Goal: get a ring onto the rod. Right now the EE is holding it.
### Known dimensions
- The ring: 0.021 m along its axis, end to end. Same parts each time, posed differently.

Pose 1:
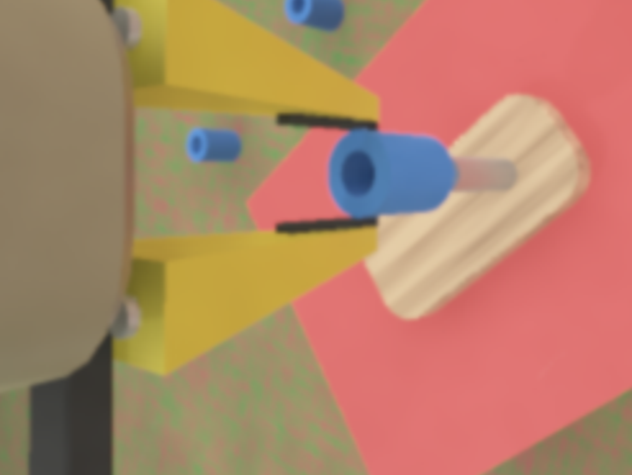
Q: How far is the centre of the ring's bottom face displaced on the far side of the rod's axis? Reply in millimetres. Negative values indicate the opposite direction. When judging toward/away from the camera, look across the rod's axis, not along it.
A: 0

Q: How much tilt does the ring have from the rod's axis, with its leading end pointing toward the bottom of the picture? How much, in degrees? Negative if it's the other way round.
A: 0

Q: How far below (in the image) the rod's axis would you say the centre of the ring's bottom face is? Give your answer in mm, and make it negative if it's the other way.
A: 0

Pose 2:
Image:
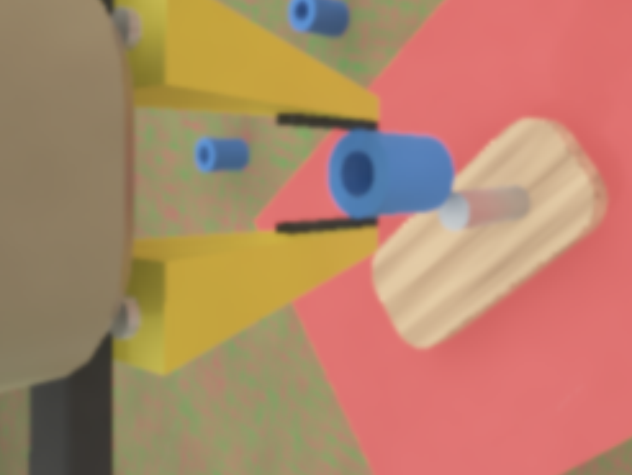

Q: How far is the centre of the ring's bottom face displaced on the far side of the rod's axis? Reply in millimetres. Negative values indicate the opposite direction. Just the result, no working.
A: 5

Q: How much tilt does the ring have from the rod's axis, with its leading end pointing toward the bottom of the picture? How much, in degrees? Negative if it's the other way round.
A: 2

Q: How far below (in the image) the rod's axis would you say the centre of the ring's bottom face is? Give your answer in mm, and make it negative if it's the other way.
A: -9

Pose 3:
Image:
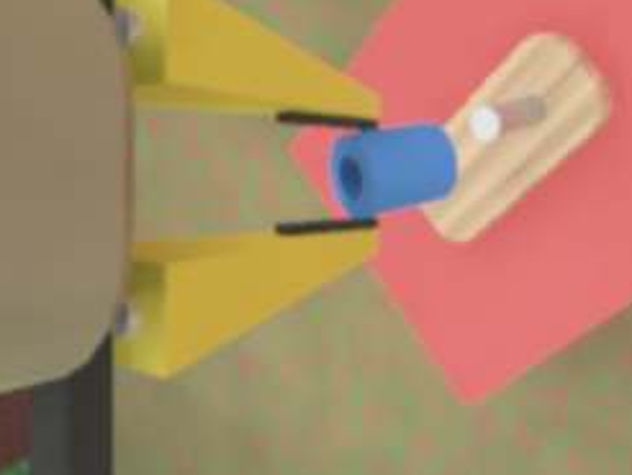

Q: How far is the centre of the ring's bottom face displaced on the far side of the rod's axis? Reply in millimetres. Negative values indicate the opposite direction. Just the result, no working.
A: -5

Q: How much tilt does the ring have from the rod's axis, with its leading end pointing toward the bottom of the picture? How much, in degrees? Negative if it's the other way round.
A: 5

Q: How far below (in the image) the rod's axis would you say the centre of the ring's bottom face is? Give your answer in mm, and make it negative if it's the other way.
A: 5

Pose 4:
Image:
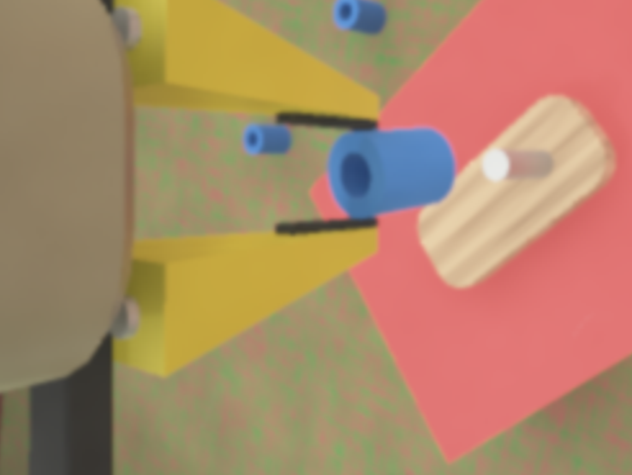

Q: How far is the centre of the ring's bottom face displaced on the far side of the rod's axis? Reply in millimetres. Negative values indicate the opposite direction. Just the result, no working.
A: -9

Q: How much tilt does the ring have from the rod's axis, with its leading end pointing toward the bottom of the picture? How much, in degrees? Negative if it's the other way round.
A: -4

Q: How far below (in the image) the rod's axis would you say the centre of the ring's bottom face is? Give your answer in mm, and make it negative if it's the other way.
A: 0

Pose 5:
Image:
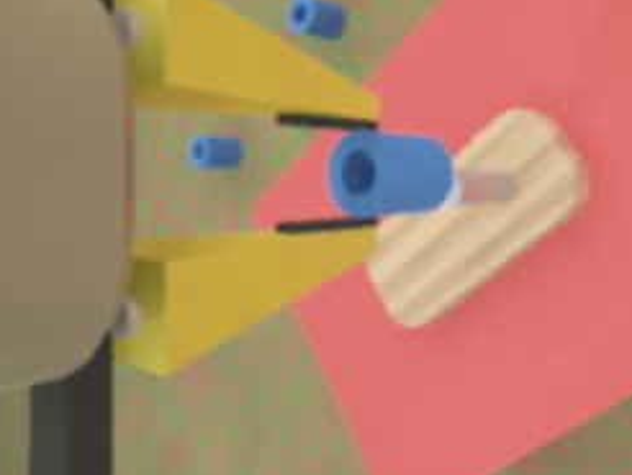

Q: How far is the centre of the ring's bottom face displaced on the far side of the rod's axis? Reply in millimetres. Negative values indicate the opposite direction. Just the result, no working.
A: -2

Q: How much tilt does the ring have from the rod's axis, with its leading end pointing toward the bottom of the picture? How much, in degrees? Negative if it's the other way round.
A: 0

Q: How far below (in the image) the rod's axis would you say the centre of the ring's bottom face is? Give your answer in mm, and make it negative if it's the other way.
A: -4

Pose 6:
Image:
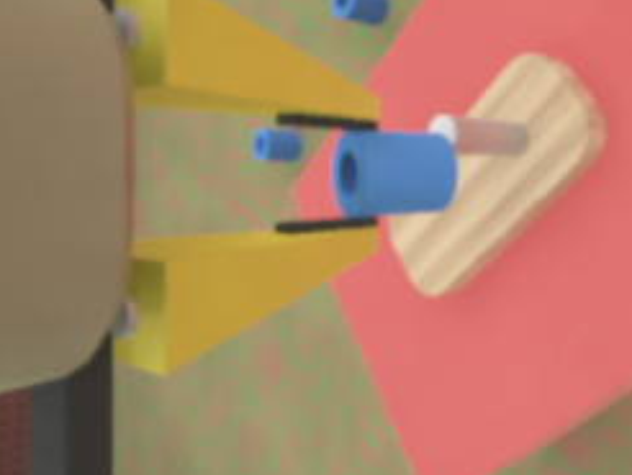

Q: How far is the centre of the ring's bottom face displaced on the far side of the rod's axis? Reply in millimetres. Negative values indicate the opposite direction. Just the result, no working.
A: -4

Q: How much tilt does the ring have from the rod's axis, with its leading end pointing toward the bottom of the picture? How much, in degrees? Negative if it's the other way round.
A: -1

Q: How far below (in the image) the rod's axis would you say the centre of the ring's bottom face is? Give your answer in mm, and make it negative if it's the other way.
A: 9

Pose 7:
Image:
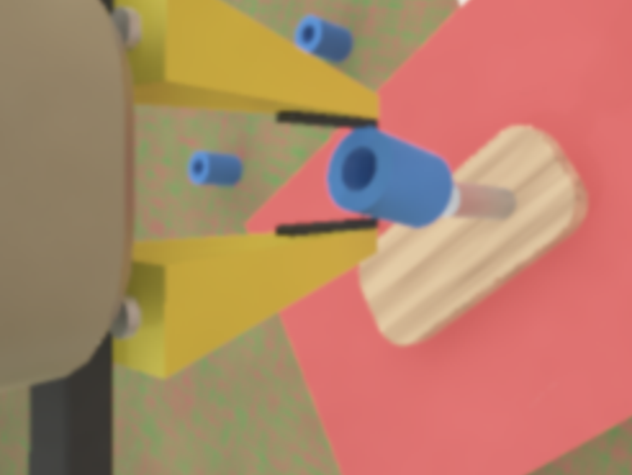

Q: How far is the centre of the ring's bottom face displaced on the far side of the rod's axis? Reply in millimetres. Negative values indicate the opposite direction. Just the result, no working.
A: -1

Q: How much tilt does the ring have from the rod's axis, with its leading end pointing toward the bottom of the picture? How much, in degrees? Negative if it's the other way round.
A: 8

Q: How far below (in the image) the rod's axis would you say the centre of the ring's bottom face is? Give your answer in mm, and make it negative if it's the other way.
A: -2

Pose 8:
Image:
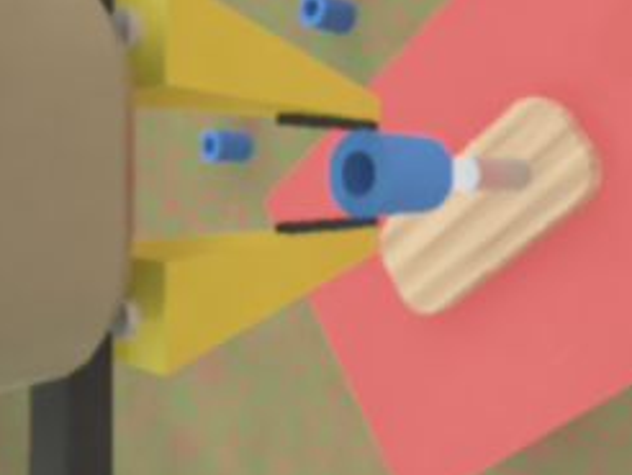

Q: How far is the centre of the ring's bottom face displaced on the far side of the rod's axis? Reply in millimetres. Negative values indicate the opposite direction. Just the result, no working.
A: 0

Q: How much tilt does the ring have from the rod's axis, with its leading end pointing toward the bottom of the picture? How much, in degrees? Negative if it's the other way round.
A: 0

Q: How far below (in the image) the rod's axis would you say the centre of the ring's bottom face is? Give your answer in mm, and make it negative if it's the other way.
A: 0
